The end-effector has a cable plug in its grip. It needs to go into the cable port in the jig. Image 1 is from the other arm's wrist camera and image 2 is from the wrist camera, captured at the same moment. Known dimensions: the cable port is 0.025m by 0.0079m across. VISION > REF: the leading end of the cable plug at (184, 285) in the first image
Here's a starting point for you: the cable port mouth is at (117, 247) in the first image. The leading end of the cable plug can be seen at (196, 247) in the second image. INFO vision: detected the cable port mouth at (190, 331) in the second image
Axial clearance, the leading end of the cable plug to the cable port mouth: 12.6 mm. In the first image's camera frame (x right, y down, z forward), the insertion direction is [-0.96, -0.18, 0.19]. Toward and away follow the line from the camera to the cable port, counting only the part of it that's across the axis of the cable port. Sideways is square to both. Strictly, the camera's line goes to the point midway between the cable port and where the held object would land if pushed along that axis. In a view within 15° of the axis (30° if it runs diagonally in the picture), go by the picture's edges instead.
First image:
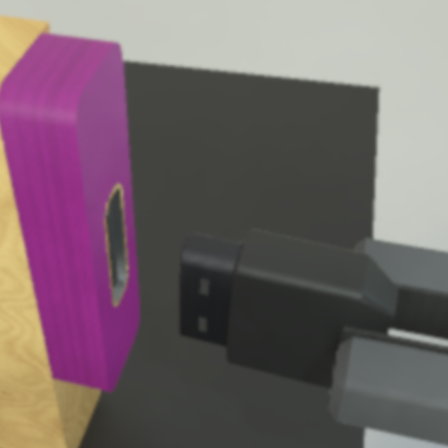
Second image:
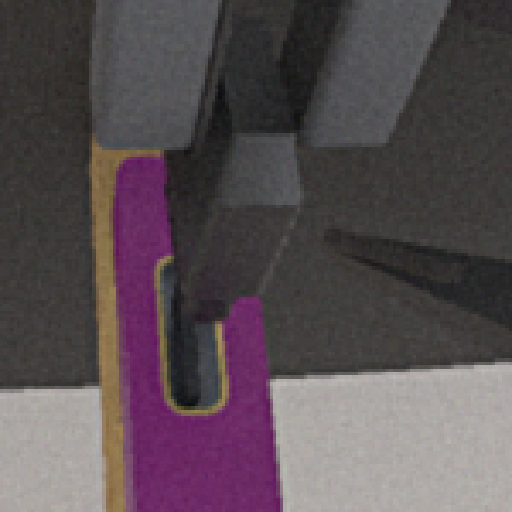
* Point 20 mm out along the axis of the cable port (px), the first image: (224, 267)
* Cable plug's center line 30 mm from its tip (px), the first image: (346, 324)
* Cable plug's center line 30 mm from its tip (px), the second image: (239, 110)
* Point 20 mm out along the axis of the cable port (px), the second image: (212, 264)
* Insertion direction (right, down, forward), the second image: [0.02, 0.55, 0.84]
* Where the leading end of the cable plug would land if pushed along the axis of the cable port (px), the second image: (184, 290)
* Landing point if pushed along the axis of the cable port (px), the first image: (120, 273)
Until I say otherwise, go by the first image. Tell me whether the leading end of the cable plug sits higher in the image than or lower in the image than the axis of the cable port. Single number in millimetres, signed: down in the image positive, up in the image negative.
4.5
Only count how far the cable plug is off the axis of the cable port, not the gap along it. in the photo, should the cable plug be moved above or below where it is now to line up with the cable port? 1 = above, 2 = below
1
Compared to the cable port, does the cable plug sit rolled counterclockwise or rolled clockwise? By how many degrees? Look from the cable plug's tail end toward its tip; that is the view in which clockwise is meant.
Counterclockwise, 2°
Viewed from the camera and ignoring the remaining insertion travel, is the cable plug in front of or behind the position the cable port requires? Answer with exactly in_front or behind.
behind
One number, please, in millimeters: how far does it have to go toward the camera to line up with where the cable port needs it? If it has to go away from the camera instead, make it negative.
+5.4 mm
